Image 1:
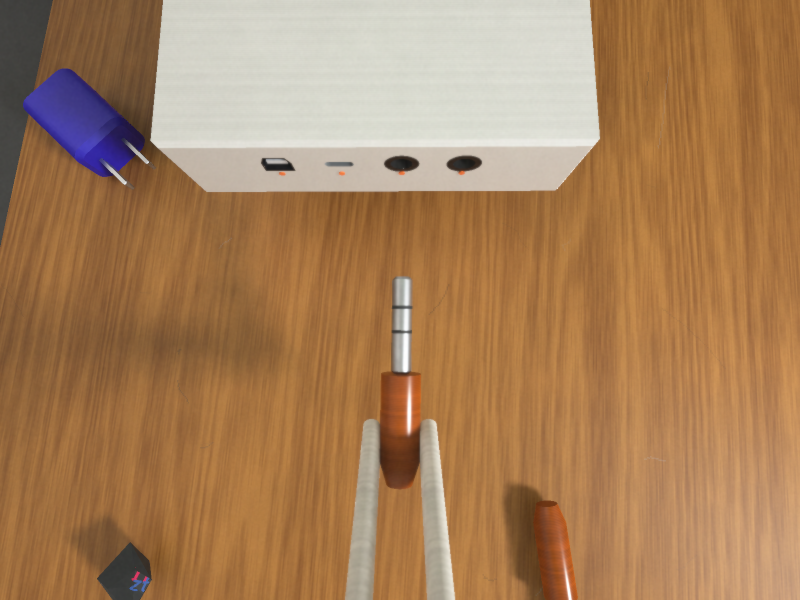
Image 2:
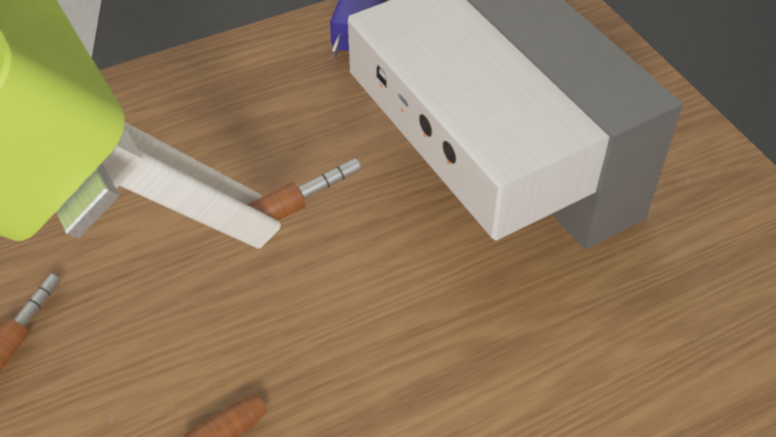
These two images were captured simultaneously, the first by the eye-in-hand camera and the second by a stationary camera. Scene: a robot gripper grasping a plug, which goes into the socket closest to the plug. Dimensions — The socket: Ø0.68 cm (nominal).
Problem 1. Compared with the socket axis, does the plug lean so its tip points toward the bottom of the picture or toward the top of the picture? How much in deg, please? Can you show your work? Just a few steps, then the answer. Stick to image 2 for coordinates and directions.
Tip at [359, 163]
30 mm back along its center line: [298, 194]
If it were straight, that would be at [298, 189]
The difference has a component of 4.3 px toward the bottom of the picture
At about 2.32 px/mm, that's 4.3 / 2.32 = 1.9 mm
Its rear end leans asin(1.9 / 30) = 4° that way, so its tip points toward the top of the picture
Answer: Up, 4°

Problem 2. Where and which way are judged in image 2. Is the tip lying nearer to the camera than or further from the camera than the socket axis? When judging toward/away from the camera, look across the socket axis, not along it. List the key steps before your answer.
Image 2: tip at [359, 163], socket at [425, 125]
Image 1: tip at [402, 276], socket at [401, 163]
Let g be the gap along the axis, d the offset away from image 2's camera, and s the offset downward in image 2
s ≈ 3.9 mm
In image 2 it looks 33.4 mm out along the axis: 0.92 g + 0.4 d = 33.4
In image 1 it looks 0.2 mm across the axis (right is positive): -0.64 d + 0.77 s = 0.2
Solving: g = 34.4 mm, d = 4.4 mm
Answer: Further

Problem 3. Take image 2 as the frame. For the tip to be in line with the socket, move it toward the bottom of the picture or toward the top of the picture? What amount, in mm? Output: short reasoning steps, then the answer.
Tip at [359, 163], socket at [425, 125]
Gap along the axis ≈ 34.5 mm
Pushed straight in, it lands at [425, 135]
Its miss has a component of 8.8 px toward the bottom of the picture
Scale that way ≈ 2.23 px/mm
Offset = 8.8 / 2.23 = 3.9 mm
Answer: Up, 3.9 mm

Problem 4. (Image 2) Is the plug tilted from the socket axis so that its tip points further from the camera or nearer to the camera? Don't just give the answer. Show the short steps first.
Tip at [359, 163]
30 mm back along its center line: [298, 194]
If it were straight, that would be at [298, 189]
The difference has a component of 1.8 px further from the camera
At about 0.6 px/mm, that's 1.8 / 0.6 = 3.0 mm
Its rear end leans asin(3.0 / 30) = 6° that way, so its tip points nearer to the camera
Answer: Nearer
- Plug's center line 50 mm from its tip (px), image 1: [400, 439]
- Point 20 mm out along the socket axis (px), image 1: [401, 226]
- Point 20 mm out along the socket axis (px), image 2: [387, 141]
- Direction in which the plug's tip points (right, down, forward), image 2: [0.86, -0.45, 0.22]
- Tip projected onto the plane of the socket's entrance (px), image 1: [402, 172]

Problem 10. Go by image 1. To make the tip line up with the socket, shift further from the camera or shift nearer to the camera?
Nearer

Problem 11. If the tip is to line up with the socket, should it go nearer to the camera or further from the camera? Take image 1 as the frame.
Nearer
